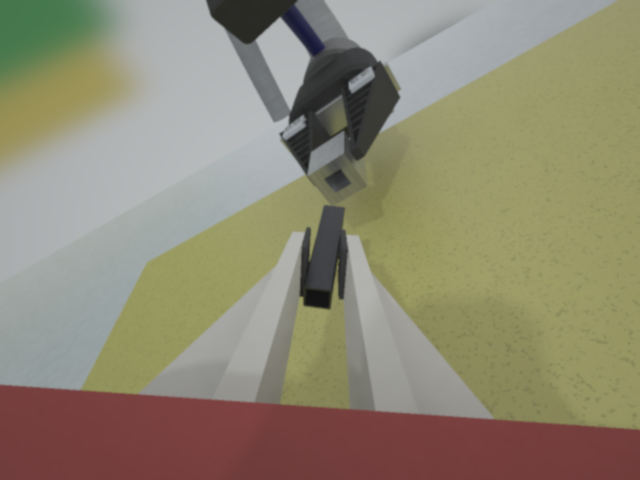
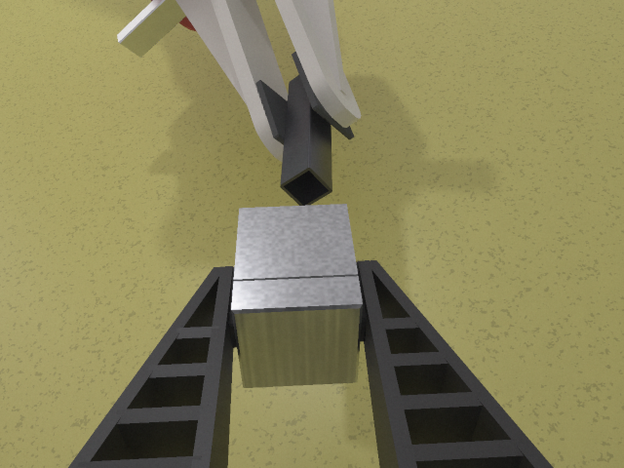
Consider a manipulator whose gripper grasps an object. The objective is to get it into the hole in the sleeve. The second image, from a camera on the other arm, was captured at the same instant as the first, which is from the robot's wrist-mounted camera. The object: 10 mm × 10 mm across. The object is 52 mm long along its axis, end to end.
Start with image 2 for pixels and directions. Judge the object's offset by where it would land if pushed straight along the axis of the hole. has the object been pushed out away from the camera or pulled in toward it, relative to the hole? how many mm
pushed out away from the camera, 2.4 mm

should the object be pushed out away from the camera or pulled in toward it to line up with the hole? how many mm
pulled in toward the camera, 2.4 mm

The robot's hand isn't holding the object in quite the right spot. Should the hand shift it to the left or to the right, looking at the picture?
It should shift it to the left.

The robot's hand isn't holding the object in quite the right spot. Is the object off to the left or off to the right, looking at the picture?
It's off to the right.

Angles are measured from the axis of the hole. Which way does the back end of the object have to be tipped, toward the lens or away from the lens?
Away from the lens

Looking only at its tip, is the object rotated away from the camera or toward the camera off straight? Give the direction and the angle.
Away from the camera, 4°

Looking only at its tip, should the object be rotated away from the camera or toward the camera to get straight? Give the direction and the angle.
Toward the camera, 4°

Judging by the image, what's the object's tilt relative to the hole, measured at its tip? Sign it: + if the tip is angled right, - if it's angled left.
-4°

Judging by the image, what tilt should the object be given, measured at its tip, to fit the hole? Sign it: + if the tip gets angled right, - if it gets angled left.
4°
